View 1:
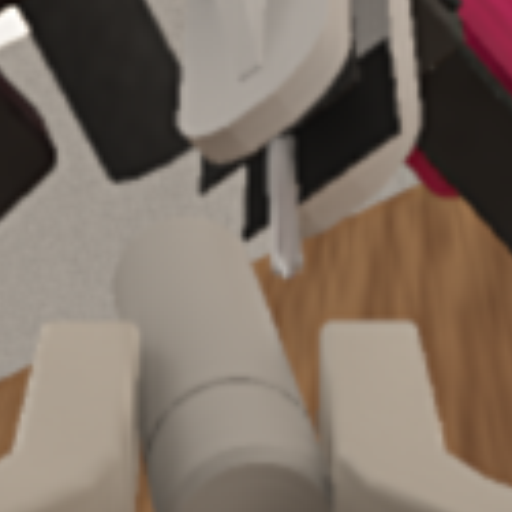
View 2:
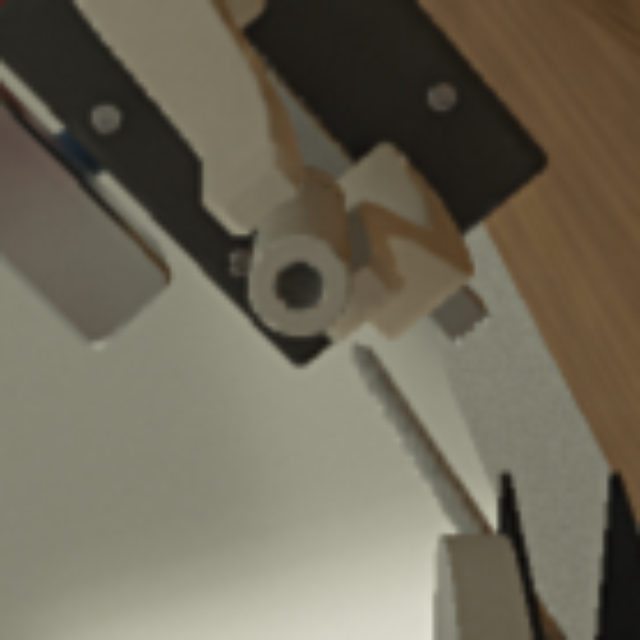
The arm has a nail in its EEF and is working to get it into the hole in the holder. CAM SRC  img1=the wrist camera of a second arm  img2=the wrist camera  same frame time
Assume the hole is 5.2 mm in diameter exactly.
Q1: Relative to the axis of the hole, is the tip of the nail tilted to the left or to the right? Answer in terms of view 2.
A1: Left
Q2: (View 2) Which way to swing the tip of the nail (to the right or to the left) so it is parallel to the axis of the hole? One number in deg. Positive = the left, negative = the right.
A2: -12
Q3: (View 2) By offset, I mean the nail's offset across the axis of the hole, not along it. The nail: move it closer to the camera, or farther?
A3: Closer
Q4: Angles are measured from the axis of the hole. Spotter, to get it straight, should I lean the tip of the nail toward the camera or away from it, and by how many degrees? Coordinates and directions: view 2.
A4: Away from the camera, 2°
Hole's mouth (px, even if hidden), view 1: (182, 280)
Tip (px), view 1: (287, 277)
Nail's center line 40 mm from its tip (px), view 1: (281, 163)
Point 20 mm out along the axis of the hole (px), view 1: (155, 185)
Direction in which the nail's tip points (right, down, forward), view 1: [-0.02, 0.04, -1.00]
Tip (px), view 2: (354, 344)
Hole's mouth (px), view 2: (299, 287)
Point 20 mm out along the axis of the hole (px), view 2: (296, 354)
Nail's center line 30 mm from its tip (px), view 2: (439, 476)
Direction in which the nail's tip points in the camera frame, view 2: [-0.21, -0.13, 0.97]
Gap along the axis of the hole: 0 mm
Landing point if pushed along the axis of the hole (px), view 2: (354, 343)
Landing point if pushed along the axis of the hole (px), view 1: (288, 278)
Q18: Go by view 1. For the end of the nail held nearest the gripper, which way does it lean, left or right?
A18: right
